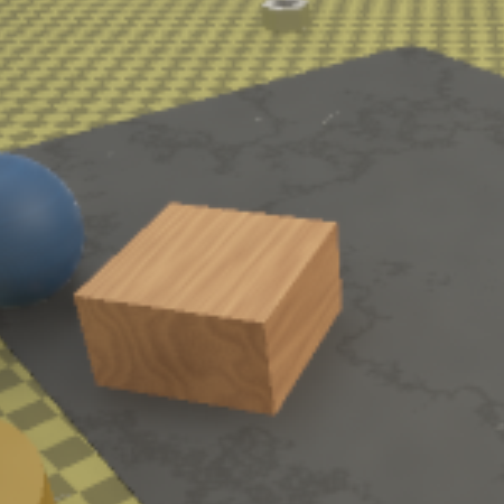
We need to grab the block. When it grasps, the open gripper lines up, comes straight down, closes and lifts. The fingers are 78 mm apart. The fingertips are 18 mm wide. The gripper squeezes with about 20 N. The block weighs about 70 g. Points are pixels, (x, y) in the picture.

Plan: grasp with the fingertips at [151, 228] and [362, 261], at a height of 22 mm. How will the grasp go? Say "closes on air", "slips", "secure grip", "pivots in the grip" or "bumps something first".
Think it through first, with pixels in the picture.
Way in: clear.
The fingers overlap it by 10 mm from their tips.
Width at the pads: 59 mm
Once gripped, the pads press on it head-on.
Weight: about 70 g
Center of mass: [219, 301], 28 mm horizontally from the middle of where it's gripped
The pads can hold that.
Answer: secure grip
